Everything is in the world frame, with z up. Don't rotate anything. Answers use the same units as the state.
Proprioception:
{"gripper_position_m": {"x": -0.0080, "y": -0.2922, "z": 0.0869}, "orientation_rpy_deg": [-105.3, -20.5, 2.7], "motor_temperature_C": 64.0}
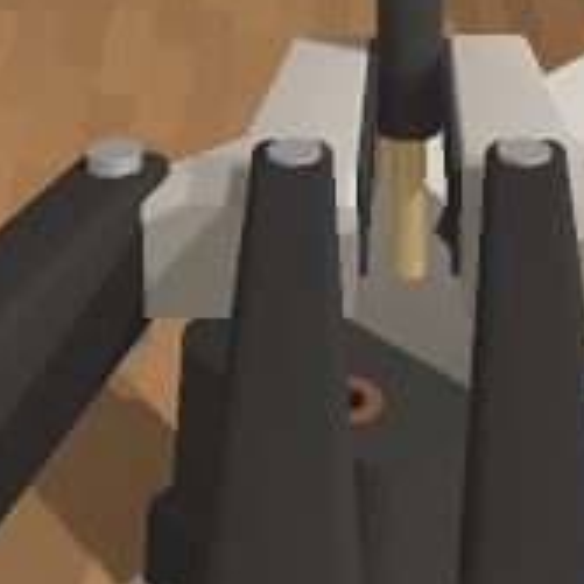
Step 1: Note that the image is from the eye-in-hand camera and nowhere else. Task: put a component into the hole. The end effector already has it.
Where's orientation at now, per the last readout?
[-105.3, -20.5, 2.7]
